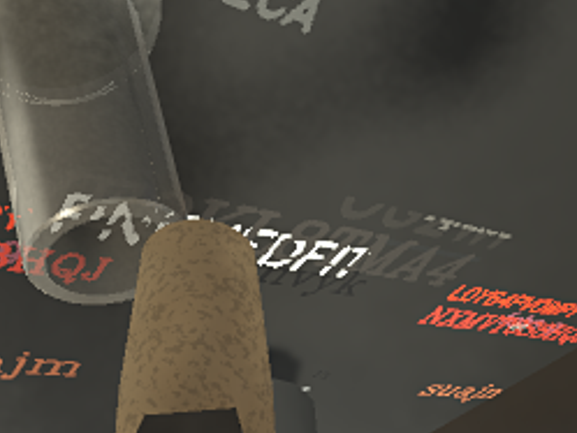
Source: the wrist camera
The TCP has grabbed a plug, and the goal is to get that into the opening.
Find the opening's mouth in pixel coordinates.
(110, 258)
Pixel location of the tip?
(198, 261)
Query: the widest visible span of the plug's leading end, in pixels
114
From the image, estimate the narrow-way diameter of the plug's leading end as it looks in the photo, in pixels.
78
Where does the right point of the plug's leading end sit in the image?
(255, 258)
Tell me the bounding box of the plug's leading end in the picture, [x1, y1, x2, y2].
[141, 219, 255, 297]
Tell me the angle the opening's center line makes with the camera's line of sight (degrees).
56.0
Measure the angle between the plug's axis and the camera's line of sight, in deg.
49.4
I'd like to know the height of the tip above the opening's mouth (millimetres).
9.1
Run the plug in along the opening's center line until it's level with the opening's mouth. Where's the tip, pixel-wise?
(181, 194)
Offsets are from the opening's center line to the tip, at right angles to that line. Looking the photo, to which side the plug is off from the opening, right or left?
Right
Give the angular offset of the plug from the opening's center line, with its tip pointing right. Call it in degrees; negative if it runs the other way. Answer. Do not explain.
12.6
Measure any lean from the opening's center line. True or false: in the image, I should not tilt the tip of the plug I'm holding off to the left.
False
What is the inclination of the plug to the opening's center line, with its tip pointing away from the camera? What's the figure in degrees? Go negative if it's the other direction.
8.4
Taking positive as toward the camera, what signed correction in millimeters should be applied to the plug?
-9.2 mm
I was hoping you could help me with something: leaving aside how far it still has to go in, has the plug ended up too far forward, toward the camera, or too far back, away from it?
forward
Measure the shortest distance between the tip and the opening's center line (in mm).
13.8
